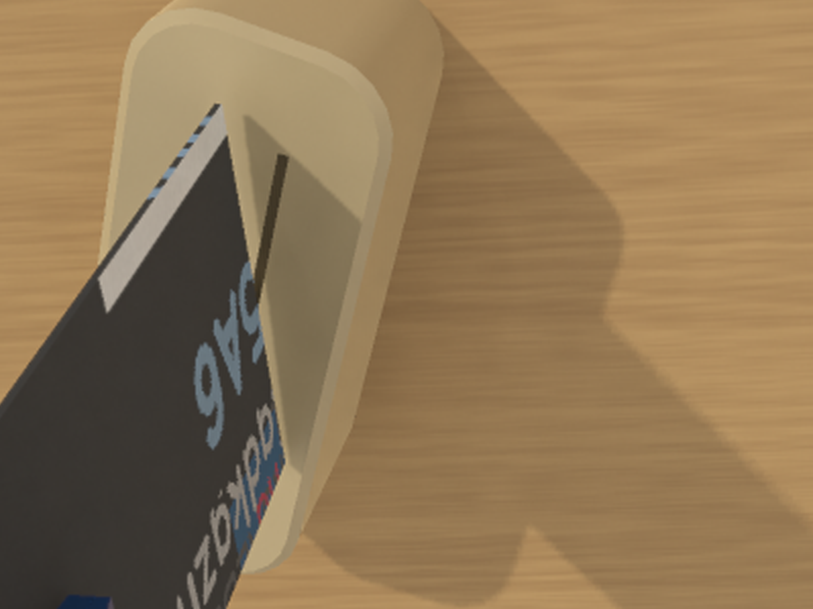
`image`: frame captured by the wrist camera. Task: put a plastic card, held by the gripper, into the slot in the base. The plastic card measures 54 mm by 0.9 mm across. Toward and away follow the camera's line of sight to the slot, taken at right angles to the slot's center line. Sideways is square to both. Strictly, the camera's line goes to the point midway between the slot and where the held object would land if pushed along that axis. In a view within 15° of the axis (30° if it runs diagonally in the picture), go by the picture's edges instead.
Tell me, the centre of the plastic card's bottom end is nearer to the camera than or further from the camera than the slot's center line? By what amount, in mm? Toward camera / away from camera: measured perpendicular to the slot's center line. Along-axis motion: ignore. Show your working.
Leading end at (253, 296), slot at (248, 331)
Gap along the axis ≈ 2.0 mm
Pushed straight in, it lands at (257, 290)
Its miss has a component of 39.6 px nearer to the camera
Scale that way ≈ 6.1 px/mm
Offset = 39.6 / 6.1 = 6.5 mm
Answer: 6.5 mm nearer

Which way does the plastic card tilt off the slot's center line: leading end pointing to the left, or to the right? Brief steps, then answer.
Leading end at (253, 296)
50 mm back along its center line: (145, 504)
If it were straight, that would be at (120, 492)
The difference has a component of 27.9 px to the right
At about 9.59 px/mm, that's 27.9 / 9.59 = 2.9 mm
Its back end leans asin(2.9 / 50) = 3° that way, so its leading end points to the left
Answer: left

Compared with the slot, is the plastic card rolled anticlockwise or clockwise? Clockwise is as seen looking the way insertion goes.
anticlockwise
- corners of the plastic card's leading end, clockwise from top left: (217, 113), (224, 113), (284, 453), (278, 453)
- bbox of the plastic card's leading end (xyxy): [217, 113, 284, 453]
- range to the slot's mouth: 22.6 cm
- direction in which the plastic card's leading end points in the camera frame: [0.00, -0.60, 0.80]
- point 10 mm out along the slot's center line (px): (226, 364)
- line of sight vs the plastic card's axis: 31°
